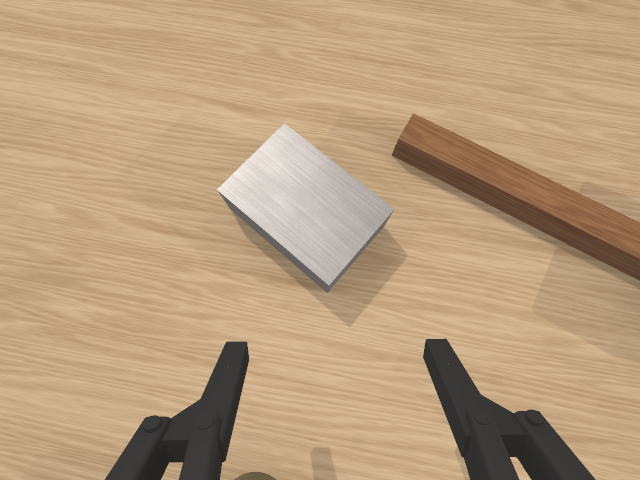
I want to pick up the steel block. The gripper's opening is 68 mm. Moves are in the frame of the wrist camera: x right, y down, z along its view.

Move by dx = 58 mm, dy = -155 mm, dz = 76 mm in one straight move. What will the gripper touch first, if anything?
Nothing

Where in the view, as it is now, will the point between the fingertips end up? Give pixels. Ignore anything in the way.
[427, 53]

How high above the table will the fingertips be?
49 mm
